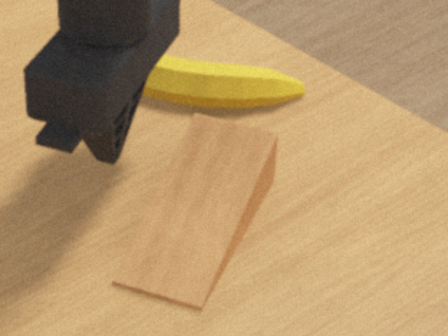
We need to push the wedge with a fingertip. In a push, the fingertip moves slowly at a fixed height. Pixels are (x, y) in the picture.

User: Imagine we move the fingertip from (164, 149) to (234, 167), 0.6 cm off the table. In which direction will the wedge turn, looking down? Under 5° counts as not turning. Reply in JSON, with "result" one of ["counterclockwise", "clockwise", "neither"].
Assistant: {"result": "clockwise"}
